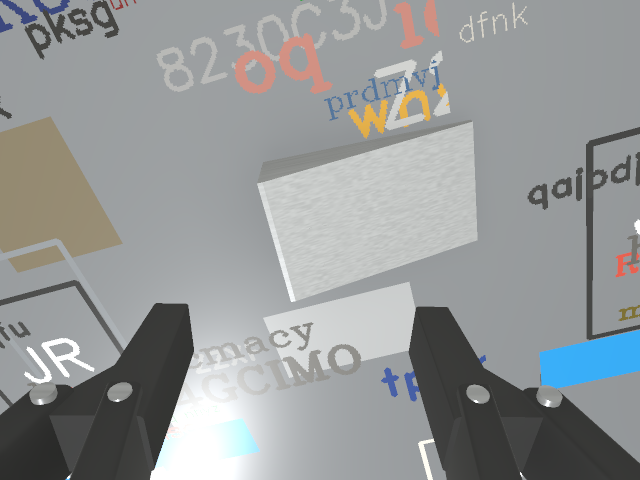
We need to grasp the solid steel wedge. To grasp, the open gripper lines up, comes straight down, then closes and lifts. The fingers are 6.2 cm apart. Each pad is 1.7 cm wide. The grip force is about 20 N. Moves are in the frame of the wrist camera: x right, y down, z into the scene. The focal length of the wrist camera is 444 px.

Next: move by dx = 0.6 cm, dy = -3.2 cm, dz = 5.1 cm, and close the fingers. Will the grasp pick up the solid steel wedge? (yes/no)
no

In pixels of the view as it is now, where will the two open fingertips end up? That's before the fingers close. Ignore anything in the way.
(243, 221) and (400, 224)

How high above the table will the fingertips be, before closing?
1.5 cm
